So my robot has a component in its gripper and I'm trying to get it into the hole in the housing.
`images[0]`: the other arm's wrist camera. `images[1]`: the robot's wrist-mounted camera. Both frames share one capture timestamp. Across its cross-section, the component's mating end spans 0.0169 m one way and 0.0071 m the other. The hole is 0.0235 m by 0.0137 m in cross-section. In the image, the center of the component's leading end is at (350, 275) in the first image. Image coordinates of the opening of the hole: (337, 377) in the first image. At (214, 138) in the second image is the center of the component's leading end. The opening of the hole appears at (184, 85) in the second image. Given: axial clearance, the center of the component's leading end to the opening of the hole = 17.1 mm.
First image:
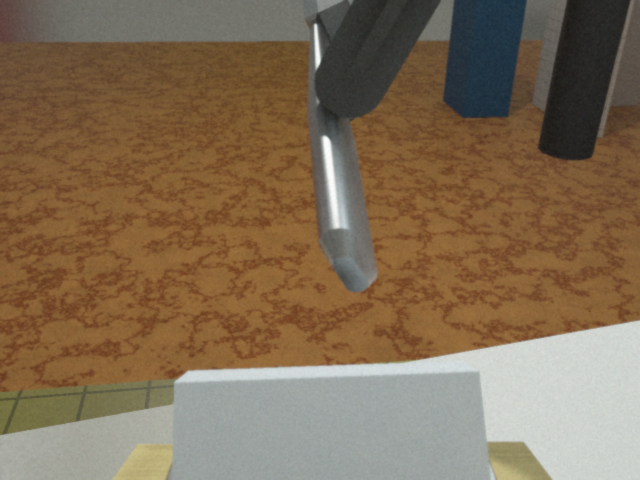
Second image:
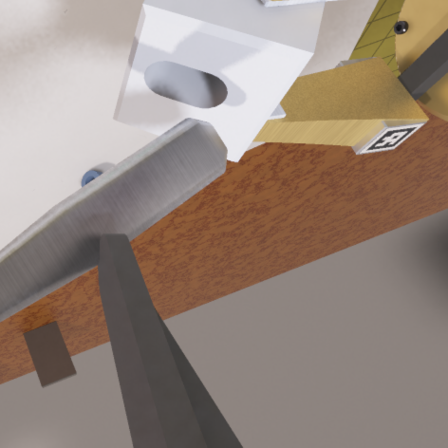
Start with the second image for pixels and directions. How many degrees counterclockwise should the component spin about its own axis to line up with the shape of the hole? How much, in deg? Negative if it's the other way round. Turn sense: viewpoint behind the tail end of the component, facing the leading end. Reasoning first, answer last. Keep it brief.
Across its leading end, its midline runs from (204, 122) to (225, 155)
Matched to the hole, that would run from (200, 126) to (229, 151)
So it's rolled about 25° clockwise
Answer: 25
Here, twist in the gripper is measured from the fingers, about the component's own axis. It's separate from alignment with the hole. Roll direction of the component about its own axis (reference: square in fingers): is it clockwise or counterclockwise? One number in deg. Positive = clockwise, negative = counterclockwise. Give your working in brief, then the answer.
Across its leading end, its midline runs from (204, 122) to (225, 155)
Square in the fingers, that would run from (200, 125) to (229, 152)
So it's rolled about 24° clockwise
Answer: 24
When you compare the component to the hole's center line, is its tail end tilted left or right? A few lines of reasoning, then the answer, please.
Leading end at (214, 138)
50 mm back along its center line: (62, 245)
If it were straight, that would be at (158, 314)
The difference has a component of 114.6 px left
At about 4.67 px/mm, that's 114.6 / 4.67 = 24.5 mm
Its tail end leans asin(24.5 / 50) = 29° that way, so its leading end points right
Answer: Left
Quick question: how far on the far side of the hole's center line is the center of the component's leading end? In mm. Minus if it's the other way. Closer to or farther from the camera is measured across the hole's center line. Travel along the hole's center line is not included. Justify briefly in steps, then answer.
The second image: leading end at (214, 138), hole at (184, 85)
The first image: leading end at (350, 275), hole at (337, 377)
Let g be the gap along the axis, d the offset away from the second image's camera, and s the offset to the right in the second image
s ≈ 11.9 mm
In the second image it looks 10.4 mm out along the axis: 0.7 g + 0.71 d - 0.04 s = 10.4
In the first image it looks 17.9 mm out along the axis: 1.0 g + 0.01 d + 0.08 s = 17.9
Solving: g = 17.0 mm, d = -1.4 mm
Answer: -1.4
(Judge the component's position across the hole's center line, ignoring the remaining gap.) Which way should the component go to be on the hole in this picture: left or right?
left
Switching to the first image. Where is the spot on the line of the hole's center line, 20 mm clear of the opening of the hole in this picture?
(333, 274)
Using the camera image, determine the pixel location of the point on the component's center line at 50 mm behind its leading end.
(330, 119)
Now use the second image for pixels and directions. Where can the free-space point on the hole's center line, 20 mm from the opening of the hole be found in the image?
(164, 137)
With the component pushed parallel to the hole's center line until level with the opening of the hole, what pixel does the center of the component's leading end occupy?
(229, 92)
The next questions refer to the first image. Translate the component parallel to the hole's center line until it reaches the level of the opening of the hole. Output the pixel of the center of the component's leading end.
(356, 371)
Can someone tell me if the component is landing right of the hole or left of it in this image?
It's landing right of it.
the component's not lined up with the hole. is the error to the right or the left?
to the right
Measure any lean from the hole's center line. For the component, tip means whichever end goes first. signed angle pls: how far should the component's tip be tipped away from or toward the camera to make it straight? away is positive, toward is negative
+29°
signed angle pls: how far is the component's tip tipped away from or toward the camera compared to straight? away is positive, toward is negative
-29°
